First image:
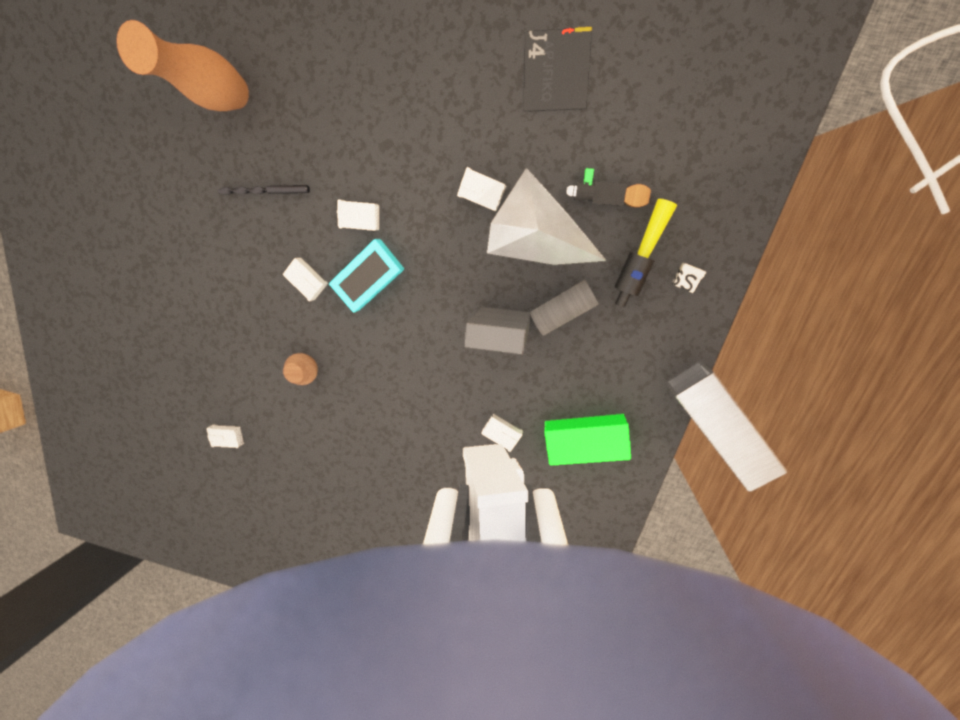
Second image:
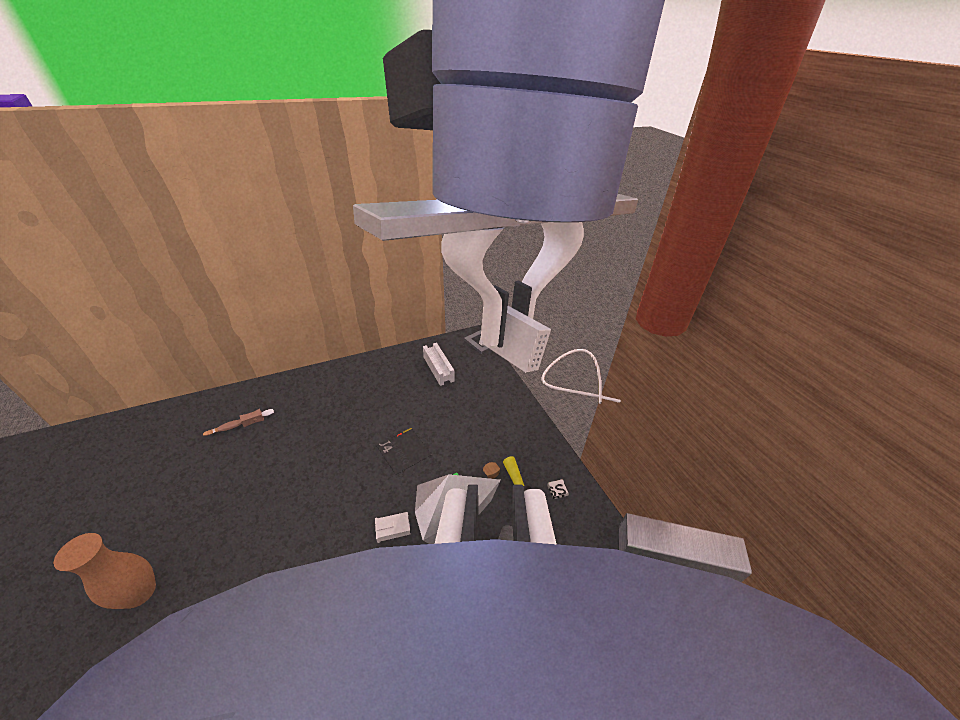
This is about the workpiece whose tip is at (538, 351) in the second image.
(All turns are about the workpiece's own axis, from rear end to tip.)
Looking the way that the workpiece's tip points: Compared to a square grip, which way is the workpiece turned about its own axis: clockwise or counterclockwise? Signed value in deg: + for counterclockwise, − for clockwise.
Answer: 11

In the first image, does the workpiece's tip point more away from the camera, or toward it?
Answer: away

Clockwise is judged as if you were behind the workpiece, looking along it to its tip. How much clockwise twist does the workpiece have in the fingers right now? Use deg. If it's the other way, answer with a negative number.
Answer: -11

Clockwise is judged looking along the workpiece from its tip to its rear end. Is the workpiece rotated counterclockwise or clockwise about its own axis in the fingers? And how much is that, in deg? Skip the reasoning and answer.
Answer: 11 degrees clockwise

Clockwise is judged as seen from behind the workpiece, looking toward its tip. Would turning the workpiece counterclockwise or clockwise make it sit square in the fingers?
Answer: clockwise
